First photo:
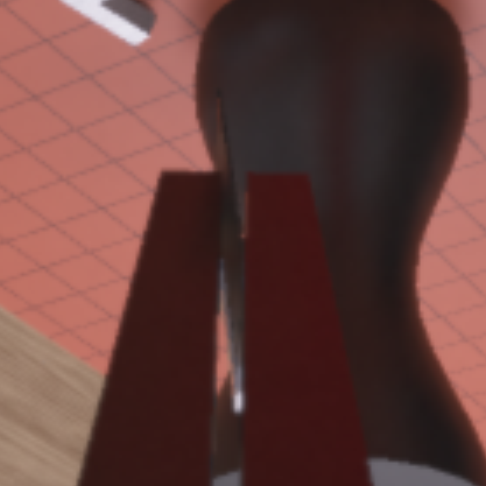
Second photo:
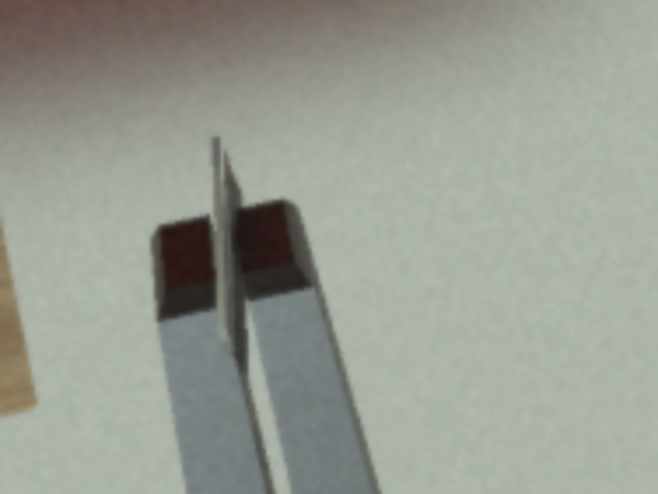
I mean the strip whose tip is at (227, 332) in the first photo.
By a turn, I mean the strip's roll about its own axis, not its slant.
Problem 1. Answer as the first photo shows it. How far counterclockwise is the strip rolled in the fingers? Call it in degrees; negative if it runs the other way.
+9
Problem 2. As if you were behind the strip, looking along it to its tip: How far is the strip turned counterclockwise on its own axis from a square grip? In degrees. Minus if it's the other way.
+9
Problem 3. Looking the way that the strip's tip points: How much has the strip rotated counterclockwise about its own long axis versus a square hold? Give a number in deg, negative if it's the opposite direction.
+9
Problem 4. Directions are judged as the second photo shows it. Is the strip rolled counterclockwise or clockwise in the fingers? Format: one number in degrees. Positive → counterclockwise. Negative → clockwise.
-9
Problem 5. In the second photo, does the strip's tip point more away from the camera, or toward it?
toward
